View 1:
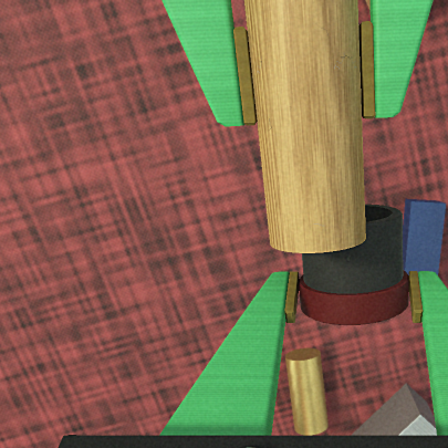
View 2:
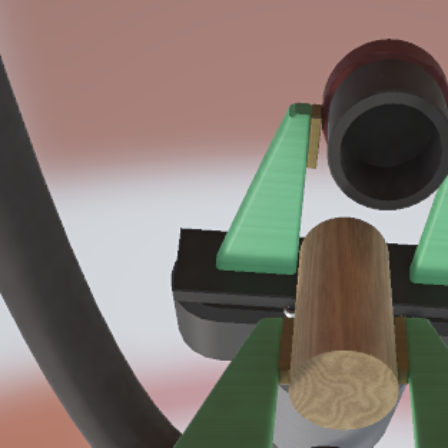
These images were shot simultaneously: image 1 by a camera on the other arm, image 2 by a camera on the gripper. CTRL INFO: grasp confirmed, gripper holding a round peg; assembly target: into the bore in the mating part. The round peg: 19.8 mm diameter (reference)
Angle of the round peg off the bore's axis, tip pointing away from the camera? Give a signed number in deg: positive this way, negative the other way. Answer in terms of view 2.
0.0

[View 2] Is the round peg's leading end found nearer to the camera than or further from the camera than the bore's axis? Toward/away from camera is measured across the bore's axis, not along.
further

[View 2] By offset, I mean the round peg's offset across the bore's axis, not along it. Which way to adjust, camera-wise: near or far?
Near.

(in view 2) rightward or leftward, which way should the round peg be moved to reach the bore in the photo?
rightward

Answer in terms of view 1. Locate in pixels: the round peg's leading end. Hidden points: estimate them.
[318, 239]

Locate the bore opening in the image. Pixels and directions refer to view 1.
[350, 214]

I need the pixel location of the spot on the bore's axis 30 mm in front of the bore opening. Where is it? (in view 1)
[344, 80]

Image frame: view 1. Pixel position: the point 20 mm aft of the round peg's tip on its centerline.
[310, 137]

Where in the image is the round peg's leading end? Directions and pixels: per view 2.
[344, 256]

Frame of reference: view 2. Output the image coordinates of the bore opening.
[390, 154]

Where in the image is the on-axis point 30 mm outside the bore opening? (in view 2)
[398, 234]

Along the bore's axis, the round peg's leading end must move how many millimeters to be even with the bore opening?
0 mm

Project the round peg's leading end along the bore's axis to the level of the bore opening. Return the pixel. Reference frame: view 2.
[344, 255]

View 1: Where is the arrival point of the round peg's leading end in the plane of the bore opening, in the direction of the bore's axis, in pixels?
[318, 240]

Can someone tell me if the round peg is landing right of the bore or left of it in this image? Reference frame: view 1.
It's landing left of it.

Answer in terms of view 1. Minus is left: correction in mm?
8 mm
